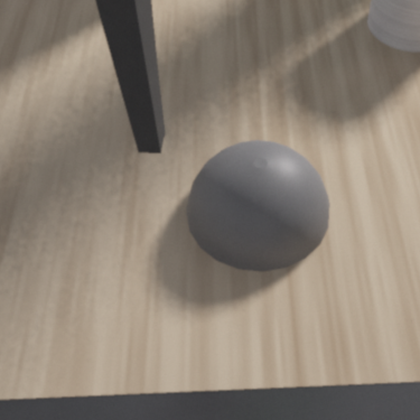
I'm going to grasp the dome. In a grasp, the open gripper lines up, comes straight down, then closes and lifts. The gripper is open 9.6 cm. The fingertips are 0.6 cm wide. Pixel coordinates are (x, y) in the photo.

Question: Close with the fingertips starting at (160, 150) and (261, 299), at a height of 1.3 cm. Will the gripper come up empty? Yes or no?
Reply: Yes
